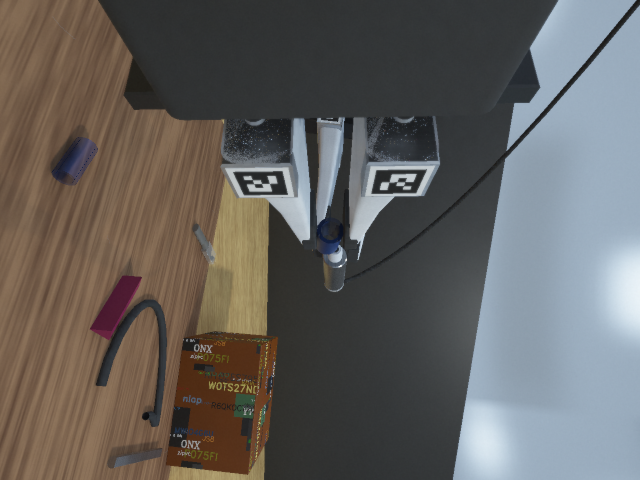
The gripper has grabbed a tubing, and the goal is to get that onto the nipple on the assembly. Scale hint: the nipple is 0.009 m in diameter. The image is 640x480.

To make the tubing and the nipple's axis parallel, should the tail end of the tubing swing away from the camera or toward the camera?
away

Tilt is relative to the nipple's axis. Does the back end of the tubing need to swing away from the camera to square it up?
Yes

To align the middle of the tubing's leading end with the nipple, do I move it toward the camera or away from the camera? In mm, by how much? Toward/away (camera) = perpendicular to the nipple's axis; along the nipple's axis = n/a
away, 0.5 mm

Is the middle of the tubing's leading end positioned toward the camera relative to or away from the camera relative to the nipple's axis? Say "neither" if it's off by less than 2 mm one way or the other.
neither

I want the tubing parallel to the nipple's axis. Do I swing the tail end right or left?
left

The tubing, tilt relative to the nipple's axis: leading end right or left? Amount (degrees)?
left, 4 degrees

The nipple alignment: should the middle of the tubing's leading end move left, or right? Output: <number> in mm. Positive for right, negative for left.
+4.8

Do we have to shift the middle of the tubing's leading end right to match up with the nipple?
yes

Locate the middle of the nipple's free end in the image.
(335,249)

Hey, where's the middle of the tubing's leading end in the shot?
(326,243)

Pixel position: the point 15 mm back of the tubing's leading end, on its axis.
(328,237)

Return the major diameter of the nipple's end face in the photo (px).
12 px

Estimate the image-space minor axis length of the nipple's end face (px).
11 px

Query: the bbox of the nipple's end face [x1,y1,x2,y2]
[329, 243, 341, 254]

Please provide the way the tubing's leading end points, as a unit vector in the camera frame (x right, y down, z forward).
[-0.05, 0.23, 0.97]

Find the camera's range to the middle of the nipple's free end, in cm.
21.8 cm

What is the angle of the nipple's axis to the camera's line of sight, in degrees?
19 degrees

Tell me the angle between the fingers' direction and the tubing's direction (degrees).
9 degrees

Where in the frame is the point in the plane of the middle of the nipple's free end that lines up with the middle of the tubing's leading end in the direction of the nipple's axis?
(327,249)
